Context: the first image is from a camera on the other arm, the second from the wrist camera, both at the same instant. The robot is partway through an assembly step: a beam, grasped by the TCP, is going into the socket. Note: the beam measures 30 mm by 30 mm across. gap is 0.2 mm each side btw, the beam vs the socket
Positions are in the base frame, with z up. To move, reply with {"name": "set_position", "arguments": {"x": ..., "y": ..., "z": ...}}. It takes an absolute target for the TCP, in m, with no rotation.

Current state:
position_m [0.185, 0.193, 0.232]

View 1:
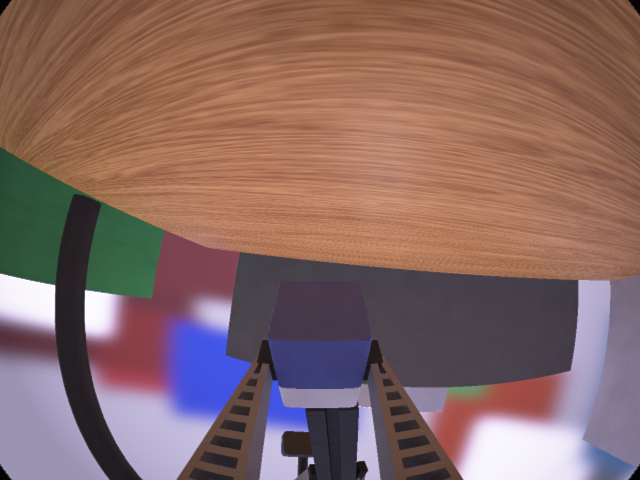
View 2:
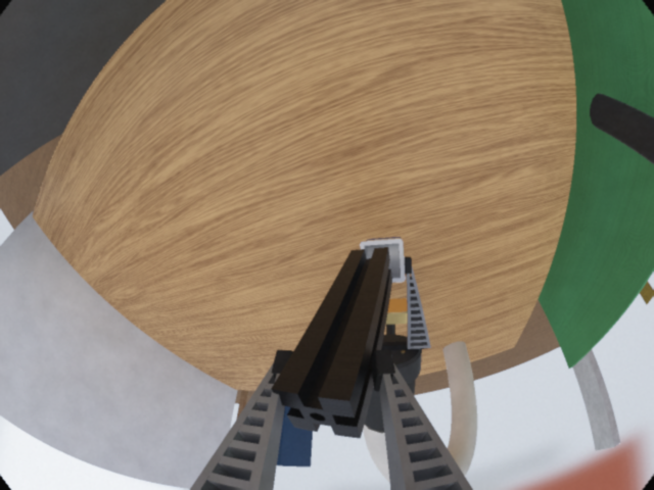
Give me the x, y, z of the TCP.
[0.185, 0.193, 0.232]

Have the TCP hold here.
{"name": "set_position", "arguments": {"x": 0.185, "y": 0.193, "z": 0.232}}
